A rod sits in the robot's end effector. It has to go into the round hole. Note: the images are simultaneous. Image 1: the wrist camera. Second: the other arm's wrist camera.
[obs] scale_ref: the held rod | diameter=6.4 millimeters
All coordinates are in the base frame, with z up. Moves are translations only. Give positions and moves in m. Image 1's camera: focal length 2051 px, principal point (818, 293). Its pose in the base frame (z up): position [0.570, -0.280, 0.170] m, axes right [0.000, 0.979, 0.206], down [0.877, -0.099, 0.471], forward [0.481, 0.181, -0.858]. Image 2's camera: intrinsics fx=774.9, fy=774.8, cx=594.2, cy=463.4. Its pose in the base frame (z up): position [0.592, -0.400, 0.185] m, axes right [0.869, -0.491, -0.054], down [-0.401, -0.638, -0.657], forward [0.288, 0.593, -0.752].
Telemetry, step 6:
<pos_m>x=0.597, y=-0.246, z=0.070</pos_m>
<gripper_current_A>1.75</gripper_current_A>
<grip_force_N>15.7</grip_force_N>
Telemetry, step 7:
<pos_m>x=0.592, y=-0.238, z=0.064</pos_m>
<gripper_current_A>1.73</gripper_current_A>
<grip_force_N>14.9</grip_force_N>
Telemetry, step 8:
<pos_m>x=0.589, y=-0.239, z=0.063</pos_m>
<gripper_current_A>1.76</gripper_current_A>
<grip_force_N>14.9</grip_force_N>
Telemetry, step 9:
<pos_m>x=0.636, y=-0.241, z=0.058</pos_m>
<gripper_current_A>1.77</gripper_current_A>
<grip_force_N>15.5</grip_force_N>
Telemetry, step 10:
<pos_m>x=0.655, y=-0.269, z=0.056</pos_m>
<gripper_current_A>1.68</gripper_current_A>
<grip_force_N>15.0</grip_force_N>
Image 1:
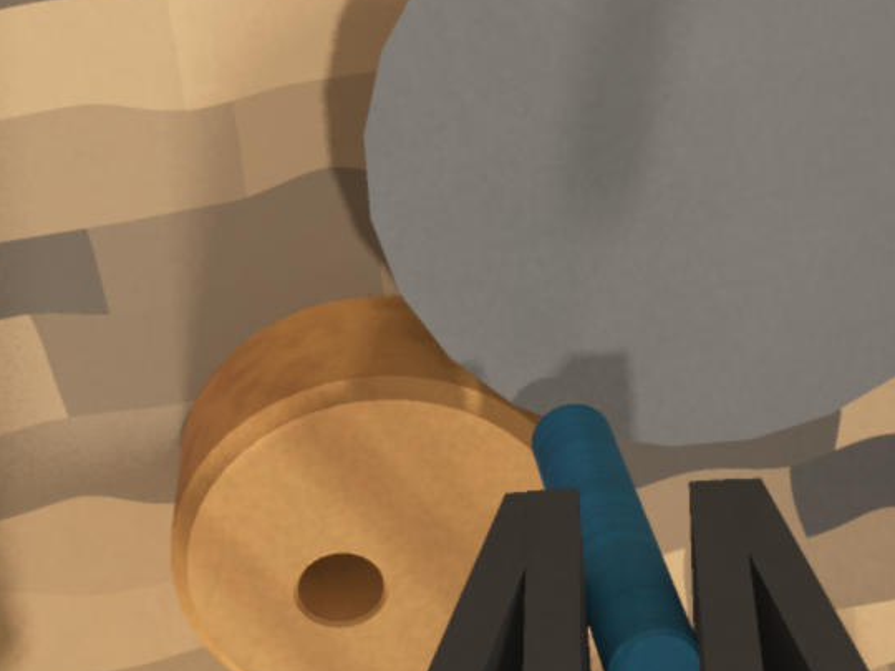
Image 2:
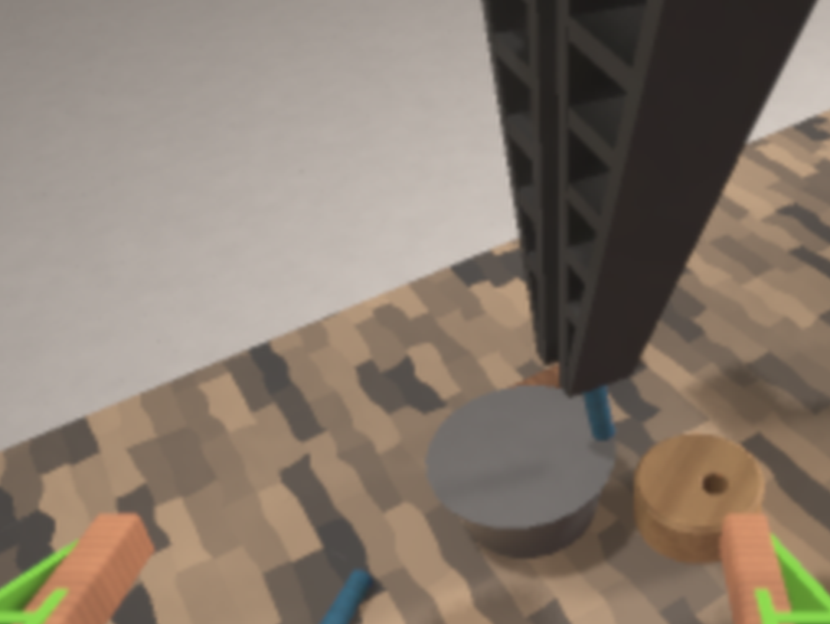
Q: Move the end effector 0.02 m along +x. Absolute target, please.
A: x=0.675, y=-0.269, z=0.056
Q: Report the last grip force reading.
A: 15.0 N
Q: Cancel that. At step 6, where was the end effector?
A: x=0.597, y=-0.246, z=0.070
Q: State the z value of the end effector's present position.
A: 0.056
